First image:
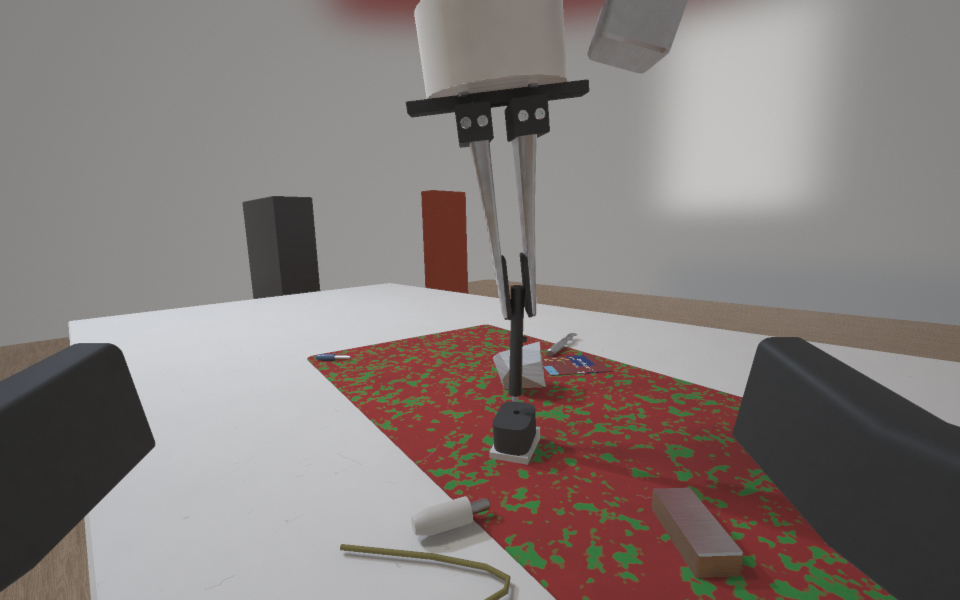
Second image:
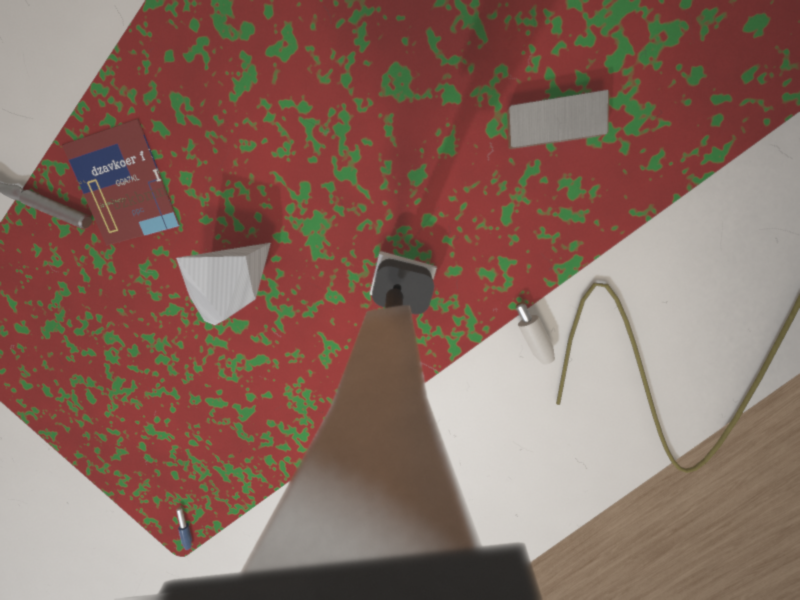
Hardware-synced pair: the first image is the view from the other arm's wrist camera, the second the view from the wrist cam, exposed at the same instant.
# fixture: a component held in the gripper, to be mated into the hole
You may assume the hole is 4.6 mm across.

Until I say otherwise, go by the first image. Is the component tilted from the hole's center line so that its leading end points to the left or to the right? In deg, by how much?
Left, 4 degrees
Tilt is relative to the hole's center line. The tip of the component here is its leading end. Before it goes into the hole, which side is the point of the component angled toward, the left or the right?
It's angled toward the left.
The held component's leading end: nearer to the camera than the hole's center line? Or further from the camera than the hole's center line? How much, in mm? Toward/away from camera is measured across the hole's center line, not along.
Further, 1.3 mm
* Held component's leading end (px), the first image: (515, 400)
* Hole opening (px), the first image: (516, 412)
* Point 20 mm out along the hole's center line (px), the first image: (515, 384)
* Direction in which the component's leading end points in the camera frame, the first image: [0.00, 0.95, 0.30]
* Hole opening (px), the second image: (397, 288)
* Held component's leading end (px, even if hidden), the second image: (394, 294)
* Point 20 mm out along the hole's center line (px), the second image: (397, 300)
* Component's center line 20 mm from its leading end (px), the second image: (394, 305)
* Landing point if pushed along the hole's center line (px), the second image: (394, 289)
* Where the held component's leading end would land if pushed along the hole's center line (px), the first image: (515, 411)
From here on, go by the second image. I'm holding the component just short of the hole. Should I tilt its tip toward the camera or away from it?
Toward the camera.
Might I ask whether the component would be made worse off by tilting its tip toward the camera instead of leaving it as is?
No
